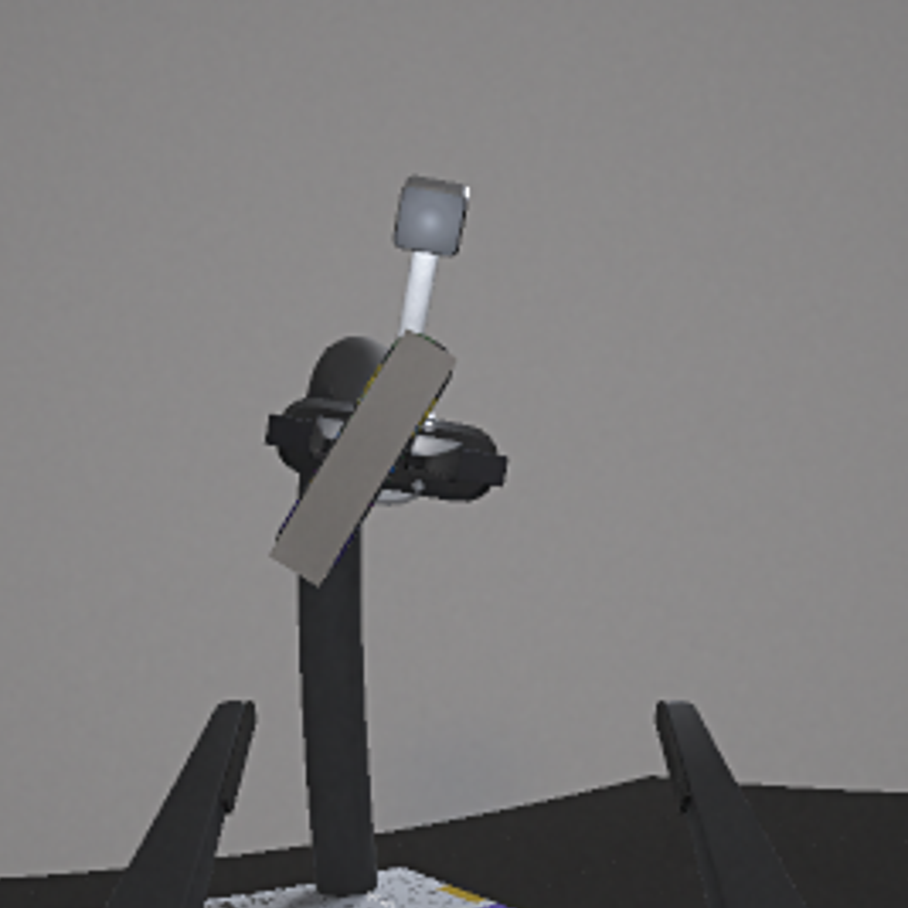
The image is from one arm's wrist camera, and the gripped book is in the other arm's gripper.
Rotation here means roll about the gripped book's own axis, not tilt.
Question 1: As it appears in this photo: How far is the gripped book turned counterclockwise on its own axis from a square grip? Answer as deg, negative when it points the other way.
-21
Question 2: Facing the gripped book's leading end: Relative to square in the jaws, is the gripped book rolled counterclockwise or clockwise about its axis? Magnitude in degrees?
21° clockwise
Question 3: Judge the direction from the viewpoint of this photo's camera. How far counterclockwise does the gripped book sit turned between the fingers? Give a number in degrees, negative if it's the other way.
-21
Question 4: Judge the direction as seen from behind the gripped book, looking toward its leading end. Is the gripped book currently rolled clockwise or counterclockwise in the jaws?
Counterclockwise
